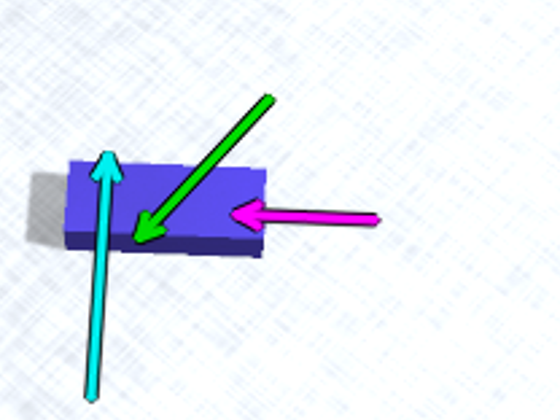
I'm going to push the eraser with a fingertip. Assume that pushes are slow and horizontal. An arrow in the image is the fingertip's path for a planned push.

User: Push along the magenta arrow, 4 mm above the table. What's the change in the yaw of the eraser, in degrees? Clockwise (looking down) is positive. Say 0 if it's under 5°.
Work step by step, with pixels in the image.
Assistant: The push goes from (374, 220) to (237, 214).
In the image, it goes mostly left.
The center of mass is at (165, 209).
The push's line passes through the center of mass.
Pushing left, through the center of mass, slides it with almost no turn.
Answer: 0
